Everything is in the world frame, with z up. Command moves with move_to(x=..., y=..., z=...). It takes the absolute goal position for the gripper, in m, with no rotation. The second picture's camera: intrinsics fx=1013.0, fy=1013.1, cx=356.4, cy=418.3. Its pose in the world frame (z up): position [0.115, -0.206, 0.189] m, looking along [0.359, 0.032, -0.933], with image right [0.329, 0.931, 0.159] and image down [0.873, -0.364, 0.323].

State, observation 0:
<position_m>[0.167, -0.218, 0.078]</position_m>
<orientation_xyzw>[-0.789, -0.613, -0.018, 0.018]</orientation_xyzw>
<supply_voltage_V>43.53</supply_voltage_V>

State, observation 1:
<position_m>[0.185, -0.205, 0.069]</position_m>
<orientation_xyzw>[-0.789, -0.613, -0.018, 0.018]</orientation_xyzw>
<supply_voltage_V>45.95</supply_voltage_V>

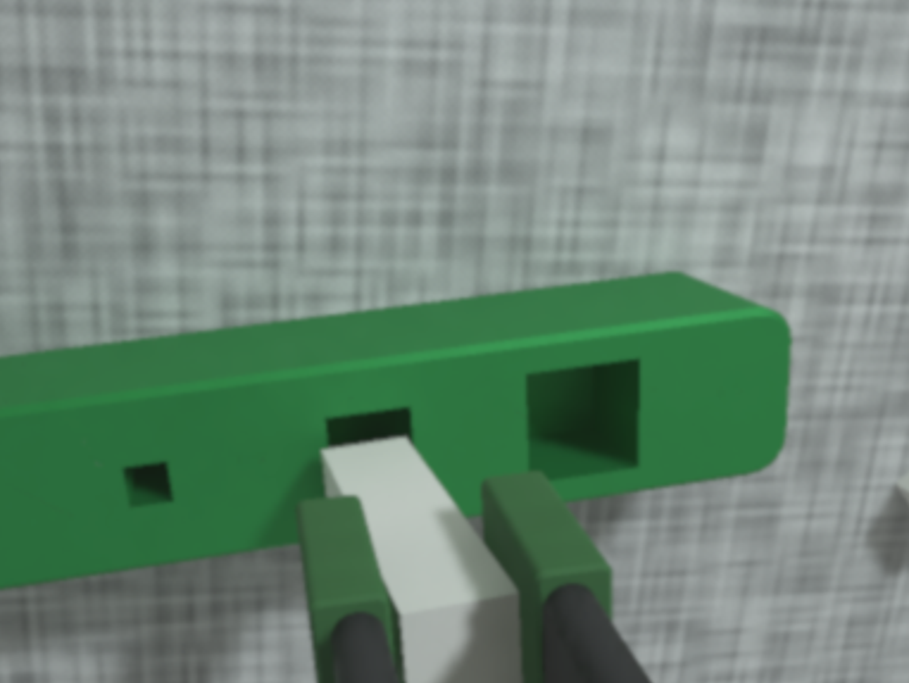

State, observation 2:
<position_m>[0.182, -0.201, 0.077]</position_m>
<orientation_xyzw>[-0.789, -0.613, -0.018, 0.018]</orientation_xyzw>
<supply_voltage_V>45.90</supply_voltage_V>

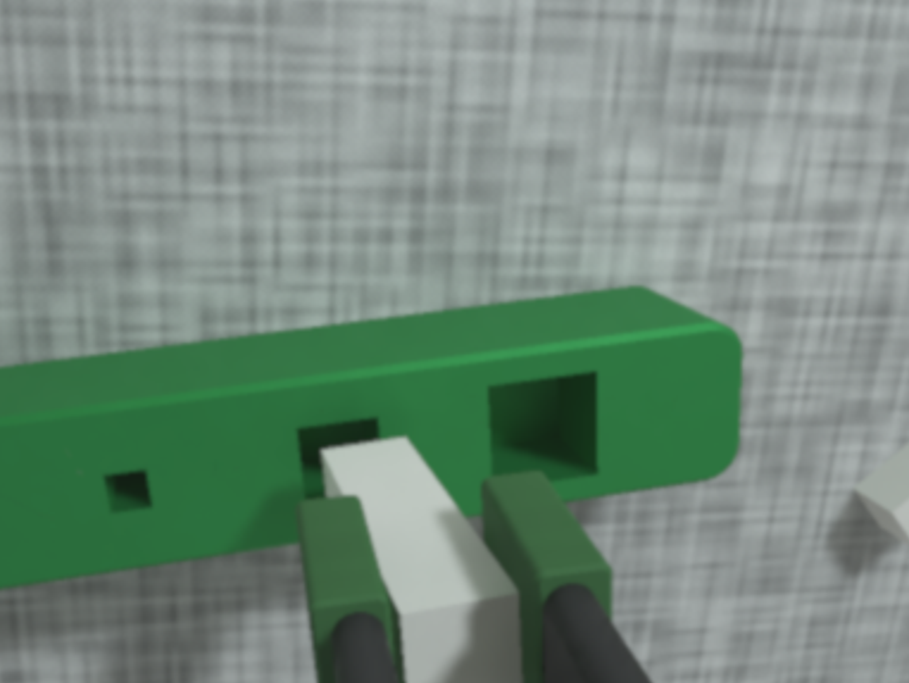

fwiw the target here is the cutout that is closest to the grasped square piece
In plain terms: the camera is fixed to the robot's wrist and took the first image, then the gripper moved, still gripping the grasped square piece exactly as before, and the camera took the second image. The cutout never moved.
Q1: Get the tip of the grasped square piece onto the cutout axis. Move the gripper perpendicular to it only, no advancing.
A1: move_to(x=0.181, y=-0.204, z=0.077)
